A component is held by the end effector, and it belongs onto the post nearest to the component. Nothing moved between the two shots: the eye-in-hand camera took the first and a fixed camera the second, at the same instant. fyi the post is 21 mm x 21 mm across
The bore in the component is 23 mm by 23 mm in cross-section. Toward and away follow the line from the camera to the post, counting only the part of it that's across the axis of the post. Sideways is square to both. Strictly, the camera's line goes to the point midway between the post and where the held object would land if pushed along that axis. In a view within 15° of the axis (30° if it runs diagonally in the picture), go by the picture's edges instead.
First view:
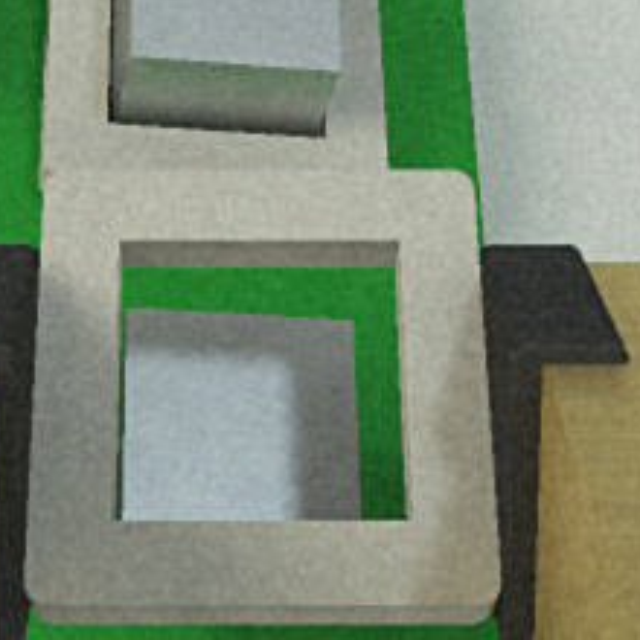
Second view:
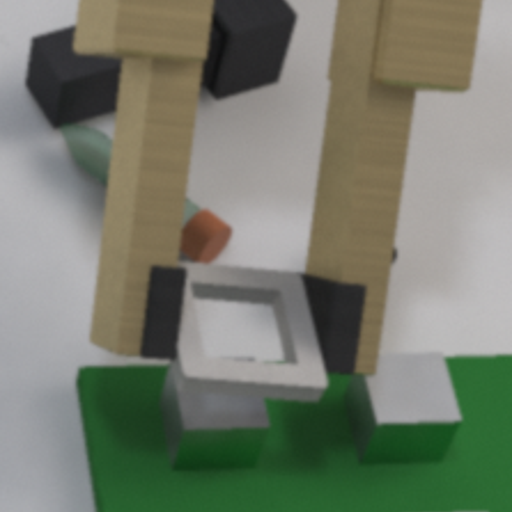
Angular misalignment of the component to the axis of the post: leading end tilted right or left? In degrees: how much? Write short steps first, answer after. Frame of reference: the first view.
Leading end at (259, 399)
10 mm back along its center line: (261, 355)
If it were straight, that would be at (282, 352)
The difference has a component of 17.6 px left
At about 13.01 px/mm, that's 17.6 / 13.01 = 1.4 mm
Its rear end leans asin(1.4 / 10) = 8° that way, so its leading end points right
Answer: 8° right
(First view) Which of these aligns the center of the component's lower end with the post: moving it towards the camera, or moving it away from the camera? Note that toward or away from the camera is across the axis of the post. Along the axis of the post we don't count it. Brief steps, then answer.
The first view: leading end at (259, 399), post at (241, 424)
The second view: leading end at (235, 338), post at (220, 392)
Let g be the gap along the axis, d the offset away from the first view's camera, and s the offset to the right in the first view
s ≈ 0.5 mm
In the first view it looks 2.4 mm out along the axis: 0.38 g + 0.92 d = 2.4
In the second view it looks 13.6 mm out along the axis: 0.61 g - 0.79 d + 0.02 s = 13.6
Solving: g = 16.7 mm, d = -4.3 mm
Answer: Away
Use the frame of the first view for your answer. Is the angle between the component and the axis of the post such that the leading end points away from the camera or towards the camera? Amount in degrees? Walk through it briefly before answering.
Leading end at (259, 399)
10 mm back along its center line: (261, 355)
If it were straight, that would be at (282, 352)
The difference has a component of 11.3 px towards the camera
At about 11.92 px/mm, that's 11.3 / 11.92 = 0.9 mm
Its rear end leans asin(0.9 / 10) = 5° that way, so its leading end points away from the camera
Answer: 5° away
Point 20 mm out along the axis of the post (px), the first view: (282, 336)
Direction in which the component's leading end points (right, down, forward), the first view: [0.01, 0.53, 0.85]
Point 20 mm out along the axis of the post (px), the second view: (235, 343)
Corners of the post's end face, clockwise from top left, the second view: (171, 359), (254, 357), (270, 426), (184, 429)
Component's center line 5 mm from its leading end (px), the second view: (242, 324)
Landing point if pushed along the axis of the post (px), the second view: (222, 379)
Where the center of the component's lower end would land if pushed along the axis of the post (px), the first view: (227, 468)
